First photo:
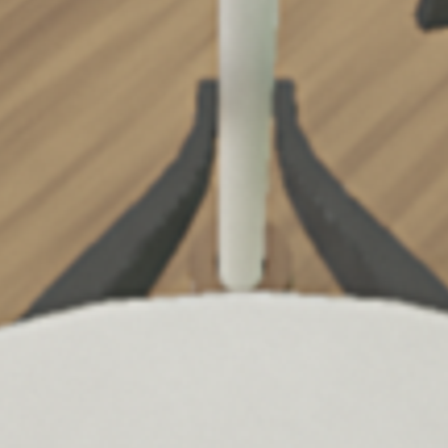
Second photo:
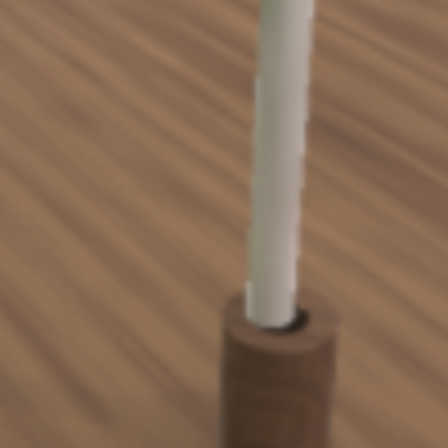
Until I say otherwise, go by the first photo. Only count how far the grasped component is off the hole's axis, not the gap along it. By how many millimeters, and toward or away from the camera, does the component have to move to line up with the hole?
1.8 mm away from the camera.

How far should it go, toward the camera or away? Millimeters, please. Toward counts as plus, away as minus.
-1.8 mm
